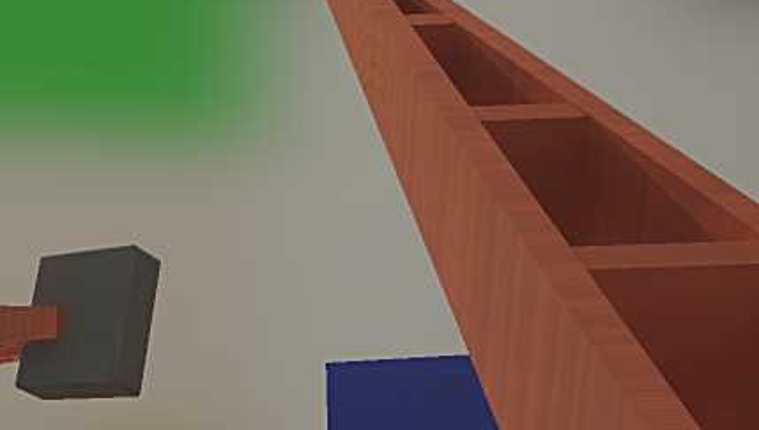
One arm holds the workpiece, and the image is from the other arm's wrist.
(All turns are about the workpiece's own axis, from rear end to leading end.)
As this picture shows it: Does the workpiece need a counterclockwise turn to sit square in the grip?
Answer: yes
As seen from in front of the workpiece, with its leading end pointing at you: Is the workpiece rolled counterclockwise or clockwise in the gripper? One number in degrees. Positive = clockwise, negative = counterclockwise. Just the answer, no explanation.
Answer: +14
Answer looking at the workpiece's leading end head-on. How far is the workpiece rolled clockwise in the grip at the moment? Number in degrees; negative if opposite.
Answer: +14
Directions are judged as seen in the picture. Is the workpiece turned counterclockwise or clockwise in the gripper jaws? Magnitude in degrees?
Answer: 14° clockwise
